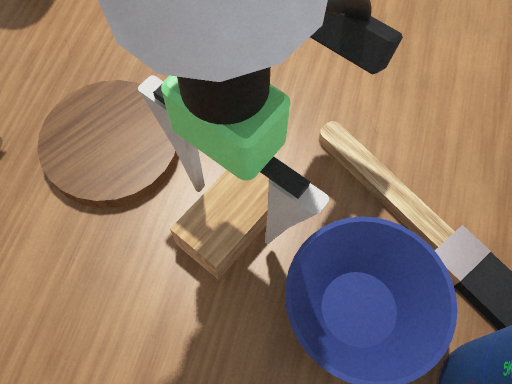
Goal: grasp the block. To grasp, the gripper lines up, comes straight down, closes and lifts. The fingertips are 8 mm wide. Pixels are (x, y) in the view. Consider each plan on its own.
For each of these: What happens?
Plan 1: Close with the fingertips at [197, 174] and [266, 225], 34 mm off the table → The fingers miss it, and close on air.
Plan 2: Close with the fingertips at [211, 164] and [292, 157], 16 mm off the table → It slips out as the fingers close.
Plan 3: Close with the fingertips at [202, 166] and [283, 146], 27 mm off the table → It slips out of the fingers as they lift.
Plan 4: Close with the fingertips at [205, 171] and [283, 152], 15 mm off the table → It slips out as the fingers close.
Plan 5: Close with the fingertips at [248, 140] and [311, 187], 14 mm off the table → The fingers miss it, and close on air.
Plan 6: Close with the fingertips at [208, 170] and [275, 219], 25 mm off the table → It's held firmly, and lifts cleanly.
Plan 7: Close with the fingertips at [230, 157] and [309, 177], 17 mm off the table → It slips out as the fingers close.
